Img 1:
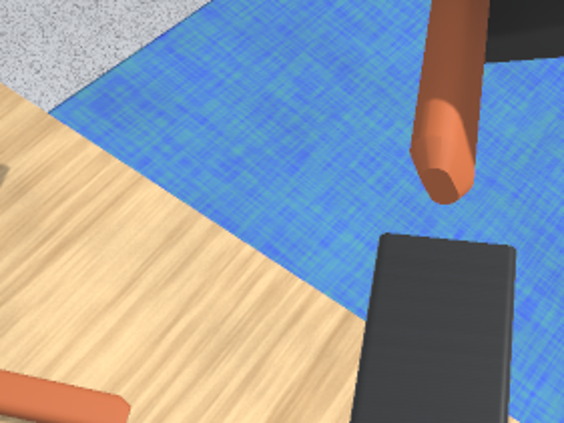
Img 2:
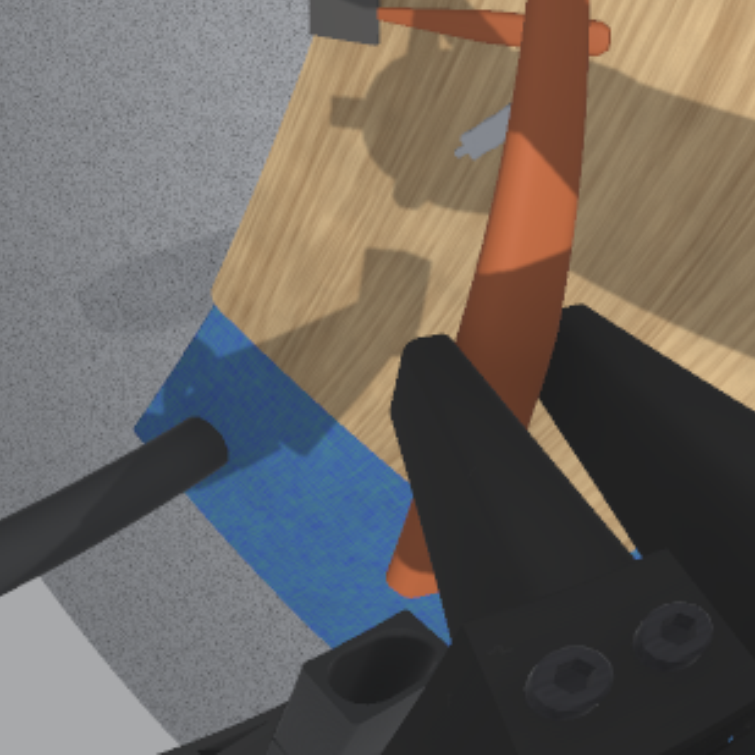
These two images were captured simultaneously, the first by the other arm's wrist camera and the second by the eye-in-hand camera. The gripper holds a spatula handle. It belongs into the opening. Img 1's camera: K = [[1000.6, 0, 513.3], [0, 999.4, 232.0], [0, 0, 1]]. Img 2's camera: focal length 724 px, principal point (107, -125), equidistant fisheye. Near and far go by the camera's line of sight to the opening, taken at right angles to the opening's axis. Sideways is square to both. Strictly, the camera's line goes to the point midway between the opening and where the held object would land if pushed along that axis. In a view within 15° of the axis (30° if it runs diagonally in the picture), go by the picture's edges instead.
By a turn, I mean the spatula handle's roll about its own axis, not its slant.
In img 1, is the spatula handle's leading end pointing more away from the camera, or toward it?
Toward

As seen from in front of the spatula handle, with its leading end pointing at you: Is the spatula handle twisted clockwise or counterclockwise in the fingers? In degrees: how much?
0 degrees
